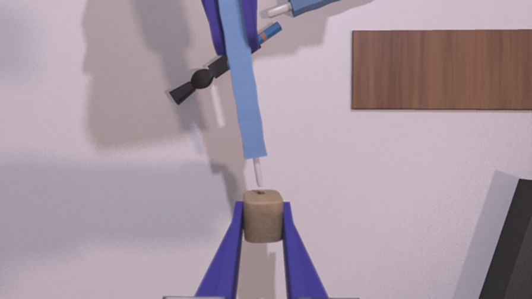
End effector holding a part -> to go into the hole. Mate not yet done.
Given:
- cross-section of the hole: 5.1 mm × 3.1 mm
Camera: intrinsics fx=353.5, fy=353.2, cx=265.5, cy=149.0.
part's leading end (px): (260, 185)
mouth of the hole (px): (261, 193)
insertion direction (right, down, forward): [0.01, 0.99, 0.13]
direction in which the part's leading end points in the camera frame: [0.15, 0.97, 0.18]
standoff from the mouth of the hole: 4 mm
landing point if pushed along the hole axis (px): (260, 195)
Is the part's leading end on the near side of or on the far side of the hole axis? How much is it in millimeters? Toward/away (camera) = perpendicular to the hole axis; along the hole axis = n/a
3 mm to the near side
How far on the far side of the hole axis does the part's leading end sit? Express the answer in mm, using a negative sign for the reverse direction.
-3
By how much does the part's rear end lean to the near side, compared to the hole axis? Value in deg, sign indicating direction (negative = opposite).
3
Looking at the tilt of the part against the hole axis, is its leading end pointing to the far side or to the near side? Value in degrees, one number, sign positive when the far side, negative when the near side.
3
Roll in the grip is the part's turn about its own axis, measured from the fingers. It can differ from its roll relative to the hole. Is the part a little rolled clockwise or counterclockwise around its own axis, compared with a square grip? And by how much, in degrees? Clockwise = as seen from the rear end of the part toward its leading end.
Unclear from this view: probably between 13° clockwise and 29° counterclockwise. A closer look or another angle would help.
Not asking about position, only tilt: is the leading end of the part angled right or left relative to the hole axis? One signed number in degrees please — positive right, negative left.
8
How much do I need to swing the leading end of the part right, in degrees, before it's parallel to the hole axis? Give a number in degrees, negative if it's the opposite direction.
-8
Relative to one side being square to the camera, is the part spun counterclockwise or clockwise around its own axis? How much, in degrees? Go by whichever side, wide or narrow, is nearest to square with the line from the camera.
Can't tell exactly from this view: probably between 9° clockwise and 33° counterclockwise. A closer look or another angle would help.
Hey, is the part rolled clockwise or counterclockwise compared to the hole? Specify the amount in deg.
Unclear from this view: probably between 34° clockwise and 8° counterclockwise. I'd look again from closer, or from another side.
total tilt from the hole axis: 9°
